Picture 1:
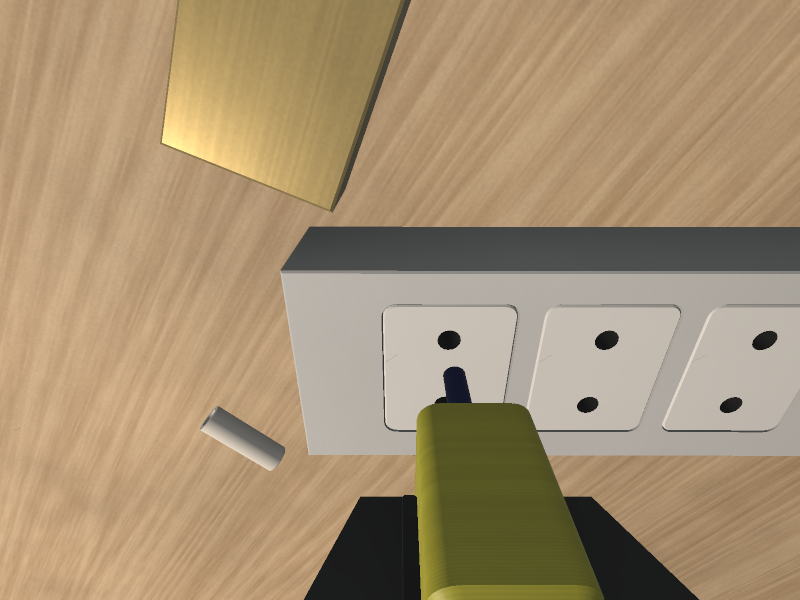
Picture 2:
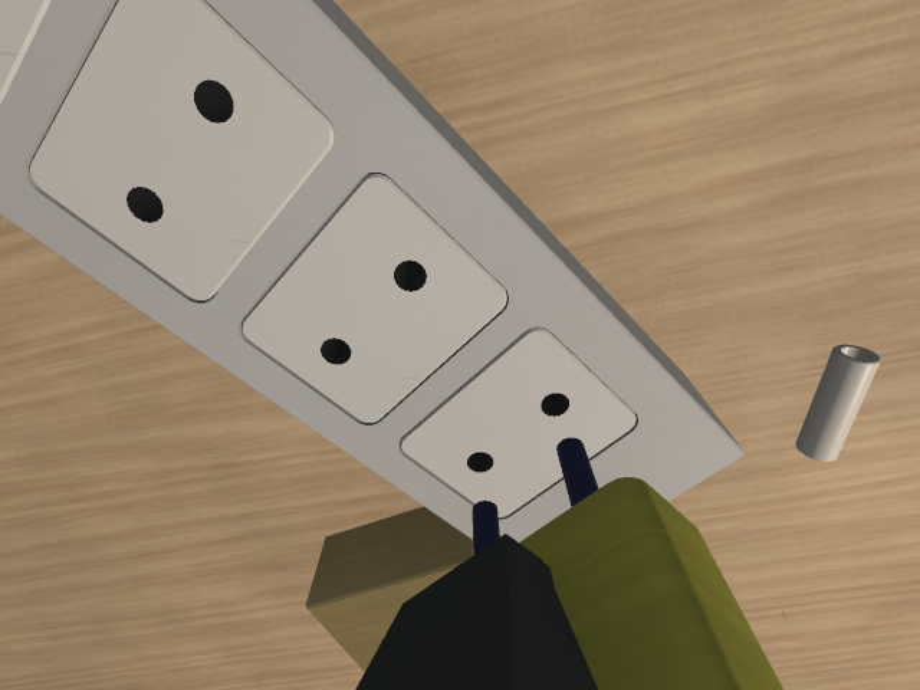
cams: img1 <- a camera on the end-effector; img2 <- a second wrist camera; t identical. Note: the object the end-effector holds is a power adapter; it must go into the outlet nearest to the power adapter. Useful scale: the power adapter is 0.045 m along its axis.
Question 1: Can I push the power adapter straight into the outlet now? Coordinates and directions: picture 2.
Yes. It's lined up and straight, so slide it straight in.
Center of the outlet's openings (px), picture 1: [446, 374]
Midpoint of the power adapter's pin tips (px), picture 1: [450, 409]
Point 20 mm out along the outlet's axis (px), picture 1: [457, 441]
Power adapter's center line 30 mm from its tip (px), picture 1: [475, 561]
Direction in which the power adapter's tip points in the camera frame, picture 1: [0.00, -0.47, 0.88]
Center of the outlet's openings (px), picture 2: [516, 434]
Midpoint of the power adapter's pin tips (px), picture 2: [525, 478]
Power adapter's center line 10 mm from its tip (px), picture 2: [533, 525]
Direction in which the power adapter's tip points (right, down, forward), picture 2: [0.00, -0.47, 0.88]
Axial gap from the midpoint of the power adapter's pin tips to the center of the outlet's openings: 11 mm
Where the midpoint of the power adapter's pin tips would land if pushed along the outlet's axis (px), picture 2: [518, 434]
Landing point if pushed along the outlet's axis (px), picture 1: [445, 374]
